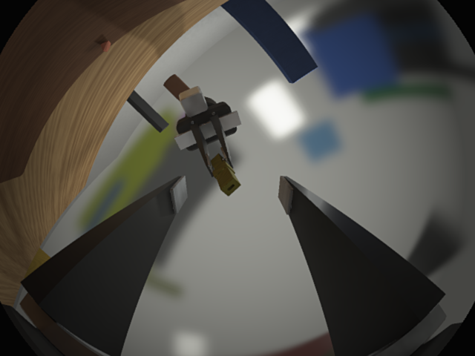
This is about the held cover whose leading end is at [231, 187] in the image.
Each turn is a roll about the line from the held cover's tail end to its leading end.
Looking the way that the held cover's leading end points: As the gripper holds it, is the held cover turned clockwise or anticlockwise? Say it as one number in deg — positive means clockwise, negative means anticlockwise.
21
